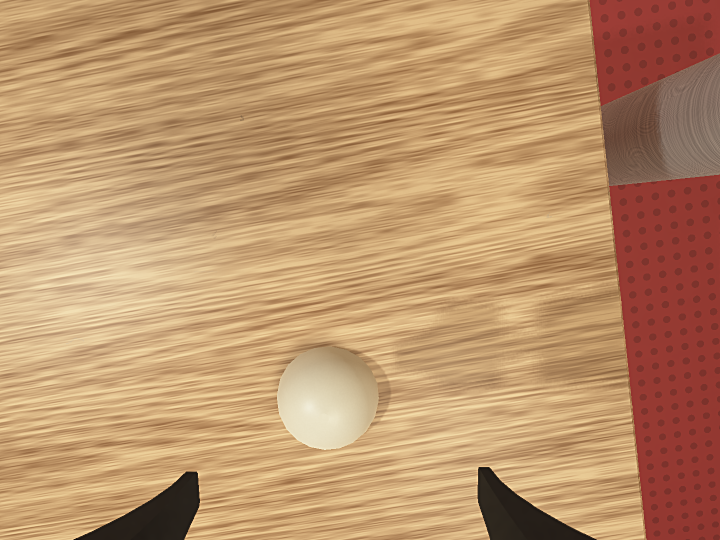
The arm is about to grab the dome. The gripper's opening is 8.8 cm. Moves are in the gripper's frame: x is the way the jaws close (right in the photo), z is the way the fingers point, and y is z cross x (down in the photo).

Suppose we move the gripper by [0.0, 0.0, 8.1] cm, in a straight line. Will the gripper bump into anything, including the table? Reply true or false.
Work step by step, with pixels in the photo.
Path of the gripper's tip: [337, 485] to [347, 386]
Height above the table: 9.6 cm to 1.5 cm
Nothing is in the way.
Answer: false

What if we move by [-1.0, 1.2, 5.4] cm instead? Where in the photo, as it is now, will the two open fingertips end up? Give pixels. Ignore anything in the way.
[223, 439] and [424, 435]

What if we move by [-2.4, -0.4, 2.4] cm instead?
[156, 438] and [395, 434]
